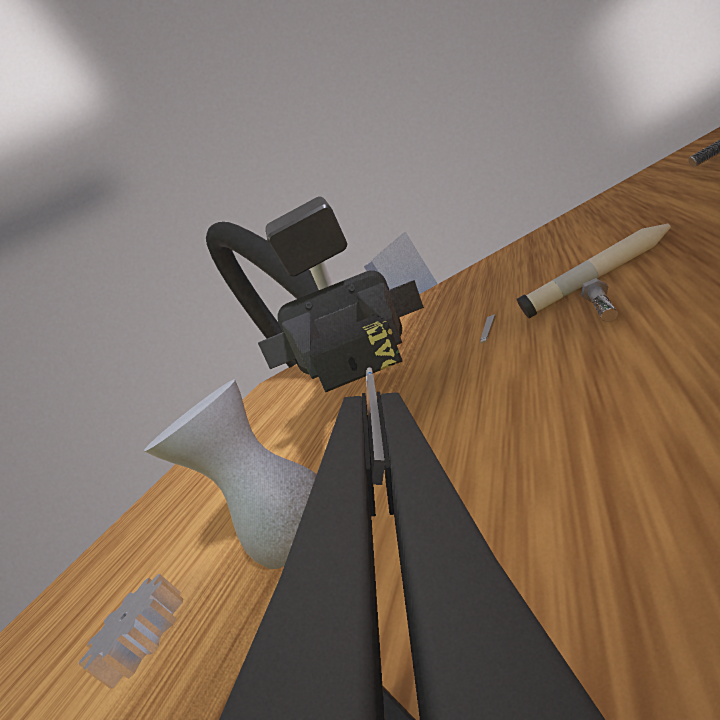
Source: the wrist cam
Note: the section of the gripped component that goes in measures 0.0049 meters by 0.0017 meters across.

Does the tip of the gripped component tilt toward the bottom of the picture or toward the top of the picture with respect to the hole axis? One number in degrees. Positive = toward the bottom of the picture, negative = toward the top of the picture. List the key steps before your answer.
Tip at (369, 373)
30 mm back along its center line: (374, 434)
If it were straight, that would be at (384, 404)
The difference has a component of 31.4 px toward the bottom of the picture
At about 3.9 px/mm, that's 31.4 / 3.9 = 8.1 mm
Its rear end leans asin(8.1 / 30) = 16° that way, so its tip points toward the top of the picture
Answer: -16
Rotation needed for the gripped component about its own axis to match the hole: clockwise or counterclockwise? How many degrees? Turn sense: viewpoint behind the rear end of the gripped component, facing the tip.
counterclockwise, 24 deg
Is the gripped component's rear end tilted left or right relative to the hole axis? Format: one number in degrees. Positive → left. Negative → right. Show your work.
Tip at (369, 373)
30 mm back along its center line: (374, 434)
If it were straight, that would be at (384, 404)
The difference has a component of 8.6 px left
At about 4.09 px/mm, that's 8.6 / 4.09 = 2.1 mm
Its rear end leans asin(2.1 / 30) = 4° that way, so its tip points right
Answer: +4
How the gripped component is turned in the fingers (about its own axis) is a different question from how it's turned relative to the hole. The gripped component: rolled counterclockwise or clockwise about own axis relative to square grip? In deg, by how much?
clockwise, 9 deg
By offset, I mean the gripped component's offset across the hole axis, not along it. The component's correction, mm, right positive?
-3.3 mm
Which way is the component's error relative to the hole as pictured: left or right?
Right
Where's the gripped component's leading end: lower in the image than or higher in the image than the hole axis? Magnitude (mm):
higher, 1.8 mm
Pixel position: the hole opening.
(353, 364)
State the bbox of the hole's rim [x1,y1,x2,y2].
[348, 357, 357, 371]
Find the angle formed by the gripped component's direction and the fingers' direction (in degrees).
0 deg
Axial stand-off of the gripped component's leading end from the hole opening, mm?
Unclear when looking along the axis: roughly 12 to 26 mm. A look from the side would settle it.
